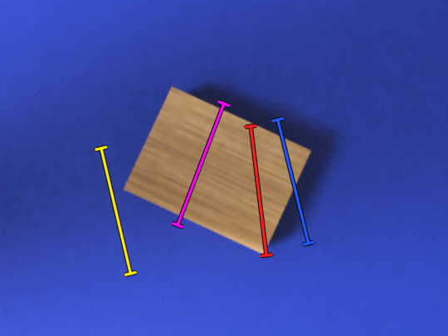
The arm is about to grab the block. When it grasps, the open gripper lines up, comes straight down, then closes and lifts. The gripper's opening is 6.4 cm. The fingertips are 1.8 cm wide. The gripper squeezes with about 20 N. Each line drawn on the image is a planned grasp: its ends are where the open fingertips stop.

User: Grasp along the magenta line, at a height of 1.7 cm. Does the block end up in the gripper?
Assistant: Yes.
